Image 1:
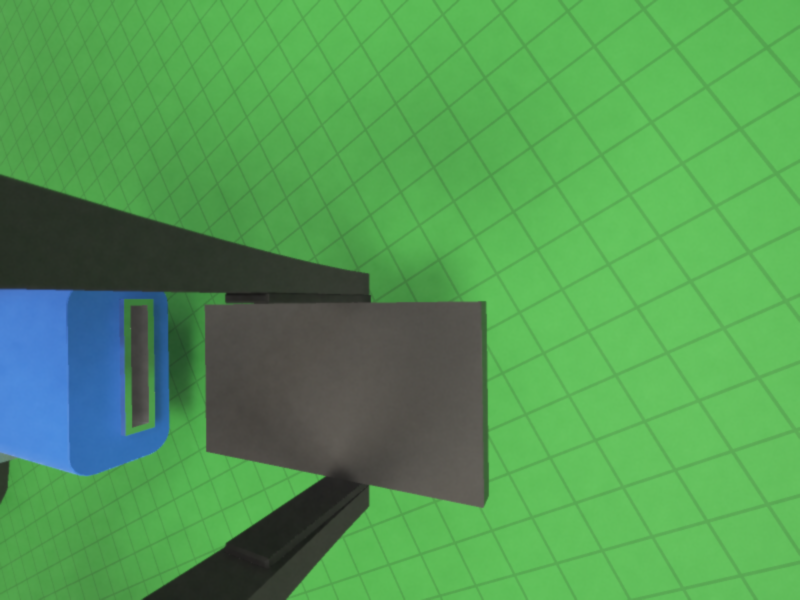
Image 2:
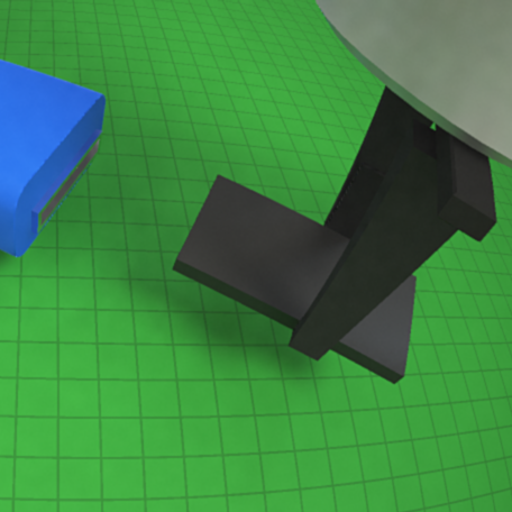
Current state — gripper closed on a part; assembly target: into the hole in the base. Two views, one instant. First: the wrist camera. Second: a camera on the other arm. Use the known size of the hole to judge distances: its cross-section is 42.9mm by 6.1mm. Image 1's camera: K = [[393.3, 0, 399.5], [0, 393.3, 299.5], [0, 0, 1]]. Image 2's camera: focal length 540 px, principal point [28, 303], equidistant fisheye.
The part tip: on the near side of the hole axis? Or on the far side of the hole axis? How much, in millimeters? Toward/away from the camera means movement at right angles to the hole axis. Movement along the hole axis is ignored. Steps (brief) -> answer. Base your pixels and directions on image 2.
Image 2: leading end at [196, 218], hole at [71, 179]
Image 1: leading end at [213, 376], hole at [140, 365]
Let g be the gap along the axis, d the offset away from image 2's camera, and s the offset downward in image 2
s ≈ -5.1 mm
In image 2 it looks 41.6 mm out along the axis: 0.96 g + 0.28 d = 41.6
In image 1 it looks 1.4 mm across the axis (down is positive): -0.84 d + 0.55 s = 1.4
Solving: g = 44.8 mm, d = -5.0 mm
=> near side, 5.0 mm
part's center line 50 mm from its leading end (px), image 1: [360, 390]
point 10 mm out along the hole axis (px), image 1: [158, 366]
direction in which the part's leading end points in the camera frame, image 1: [-0.91, 0.01, 0.41]
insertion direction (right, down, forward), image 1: [-0.91, 0.01, 0.41]
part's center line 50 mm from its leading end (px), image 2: [333, 286]
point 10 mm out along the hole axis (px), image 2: [97, 190]
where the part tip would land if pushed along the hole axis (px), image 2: [73, 164]
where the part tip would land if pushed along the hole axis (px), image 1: [118, 367]
